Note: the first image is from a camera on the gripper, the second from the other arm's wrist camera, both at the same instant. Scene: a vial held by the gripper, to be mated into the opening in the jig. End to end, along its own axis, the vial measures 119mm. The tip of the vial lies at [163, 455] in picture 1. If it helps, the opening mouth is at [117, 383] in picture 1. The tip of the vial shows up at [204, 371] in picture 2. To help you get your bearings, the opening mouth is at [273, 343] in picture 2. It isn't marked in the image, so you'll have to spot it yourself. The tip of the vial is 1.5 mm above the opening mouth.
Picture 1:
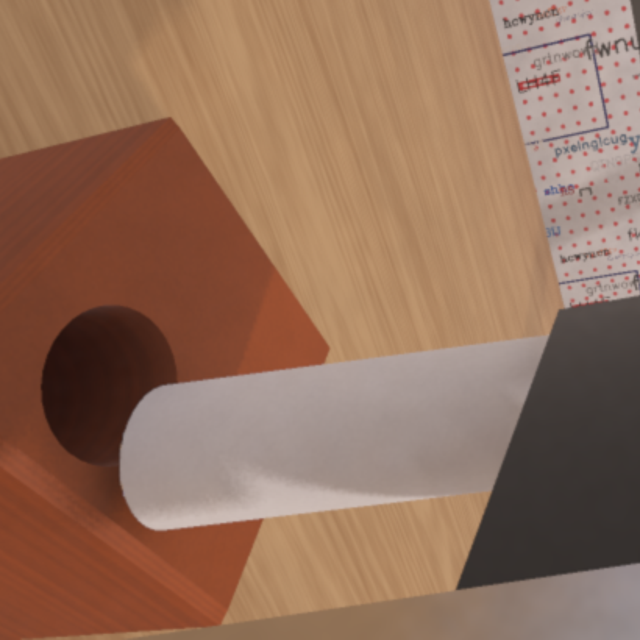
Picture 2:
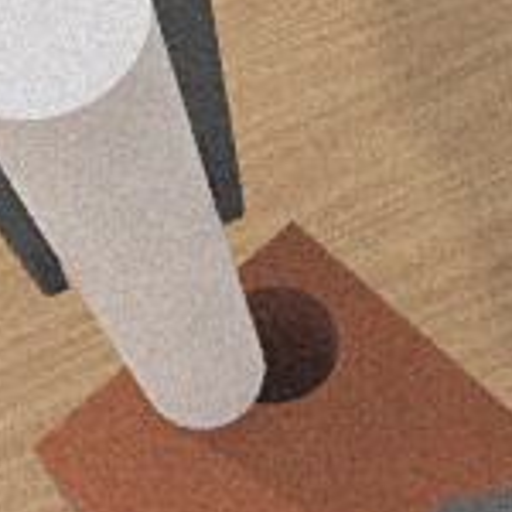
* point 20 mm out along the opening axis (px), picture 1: [232, 365]
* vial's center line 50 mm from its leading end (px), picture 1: [474, 416]
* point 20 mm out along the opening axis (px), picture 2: [265, 291]
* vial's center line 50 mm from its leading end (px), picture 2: [156, 271]
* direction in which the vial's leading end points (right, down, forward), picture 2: [-0.01, 0.24, 0.97]
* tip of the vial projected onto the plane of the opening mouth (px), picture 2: [205, 374]
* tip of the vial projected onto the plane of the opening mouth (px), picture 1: [155, 456]

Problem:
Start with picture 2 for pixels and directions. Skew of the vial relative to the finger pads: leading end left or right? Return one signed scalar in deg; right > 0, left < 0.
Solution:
+3

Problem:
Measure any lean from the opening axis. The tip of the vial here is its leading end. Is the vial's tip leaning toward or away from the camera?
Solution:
It's leaning away from the camera.

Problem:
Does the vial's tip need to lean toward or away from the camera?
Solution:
It needs to lean toward the camera.

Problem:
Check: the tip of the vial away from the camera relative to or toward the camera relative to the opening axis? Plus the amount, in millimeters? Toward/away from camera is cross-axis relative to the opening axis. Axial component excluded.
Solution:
toward, 3.3 mm

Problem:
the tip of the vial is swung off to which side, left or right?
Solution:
right

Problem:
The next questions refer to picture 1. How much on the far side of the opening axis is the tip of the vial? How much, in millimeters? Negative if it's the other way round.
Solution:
+6.8

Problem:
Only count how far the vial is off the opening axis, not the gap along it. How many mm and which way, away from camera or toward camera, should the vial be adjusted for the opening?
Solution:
6.8 mm toward the camera.
